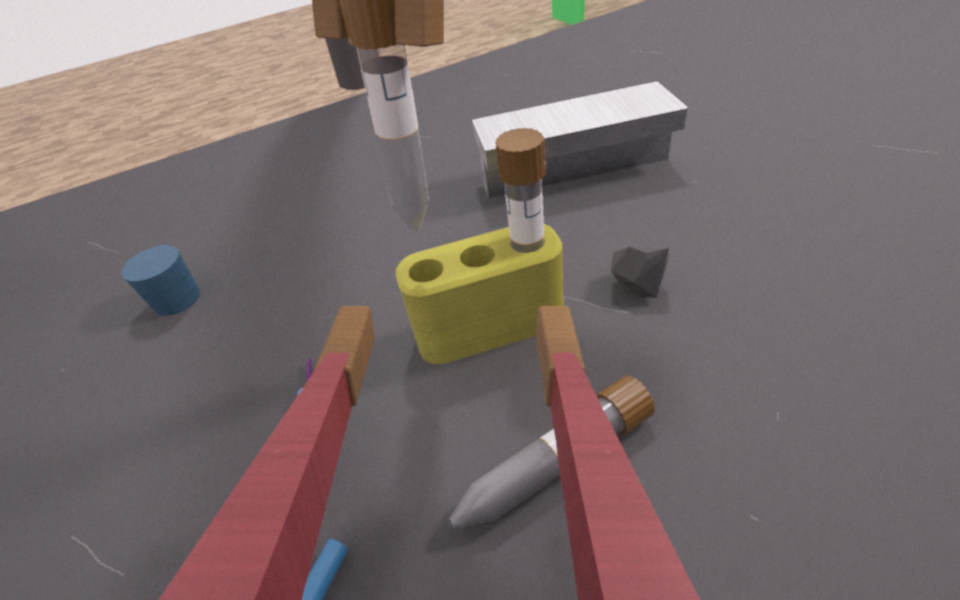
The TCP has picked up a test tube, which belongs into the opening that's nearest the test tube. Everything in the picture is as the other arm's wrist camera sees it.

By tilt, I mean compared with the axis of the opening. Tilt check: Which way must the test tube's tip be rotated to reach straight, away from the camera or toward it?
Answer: The tip must be rotated 2° toward the camera.
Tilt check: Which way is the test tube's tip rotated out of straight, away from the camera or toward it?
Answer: The tip is rotated 2° away from the camera.
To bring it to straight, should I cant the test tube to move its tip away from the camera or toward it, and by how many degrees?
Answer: Tip toward the camera, 2°
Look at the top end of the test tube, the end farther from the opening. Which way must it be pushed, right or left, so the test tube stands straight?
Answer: Left
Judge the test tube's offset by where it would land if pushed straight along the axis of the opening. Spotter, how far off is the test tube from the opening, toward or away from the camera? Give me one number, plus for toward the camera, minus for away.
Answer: -2 mm
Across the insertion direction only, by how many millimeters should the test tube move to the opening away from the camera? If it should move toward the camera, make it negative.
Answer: -2 mm
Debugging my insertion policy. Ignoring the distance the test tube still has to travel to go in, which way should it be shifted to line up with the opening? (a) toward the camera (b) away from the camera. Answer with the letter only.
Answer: a
